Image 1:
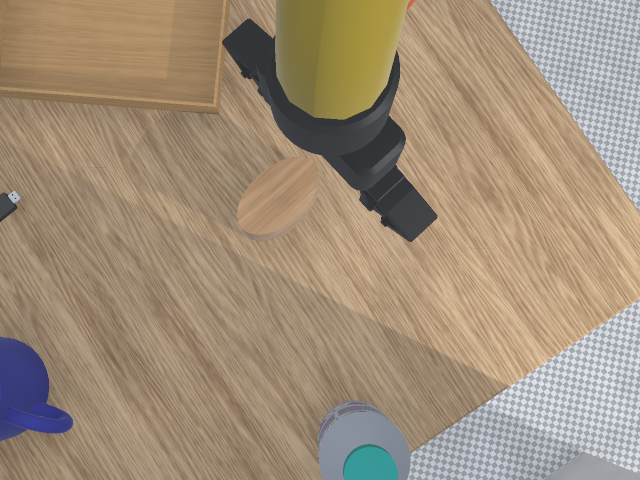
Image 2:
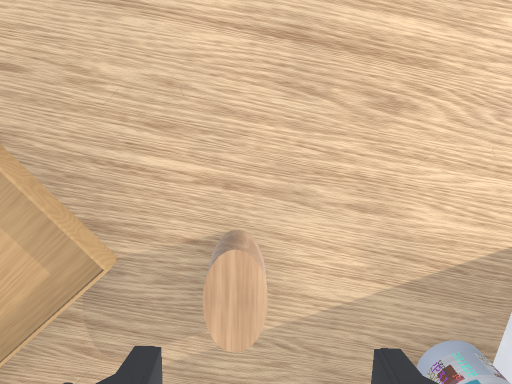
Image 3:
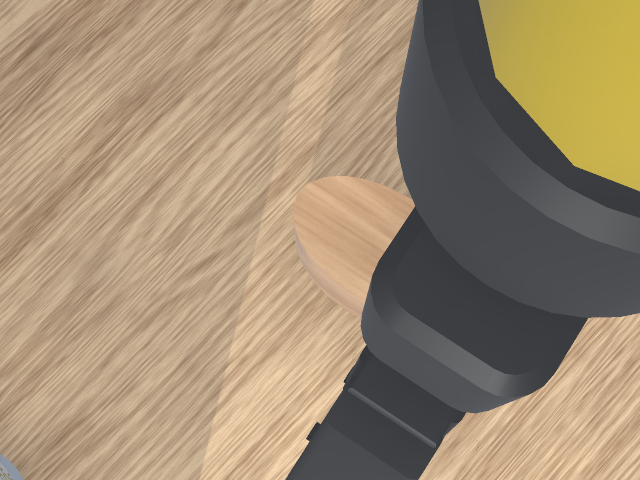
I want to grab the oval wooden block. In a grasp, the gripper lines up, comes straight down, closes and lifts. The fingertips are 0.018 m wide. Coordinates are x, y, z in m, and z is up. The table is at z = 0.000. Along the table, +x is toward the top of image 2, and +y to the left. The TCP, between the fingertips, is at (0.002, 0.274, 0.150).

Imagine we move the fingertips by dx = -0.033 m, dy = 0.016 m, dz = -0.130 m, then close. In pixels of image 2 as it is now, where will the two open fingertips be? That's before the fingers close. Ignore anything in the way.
(182, 287) and (290, 288)

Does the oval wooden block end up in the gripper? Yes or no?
Yes

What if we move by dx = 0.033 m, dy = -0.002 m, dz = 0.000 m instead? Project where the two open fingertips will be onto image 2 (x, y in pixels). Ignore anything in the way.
(164, 283) and (384, 286)

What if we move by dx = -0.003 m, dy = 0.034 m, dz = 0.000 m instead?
(69, 376) and (279, 377)

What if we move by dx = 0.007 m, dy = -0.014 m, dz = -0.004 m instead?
(202, 344) and (408, 345)

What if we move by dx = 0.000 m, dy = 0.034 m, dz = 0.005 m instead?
(61, 379) and (279, 380)
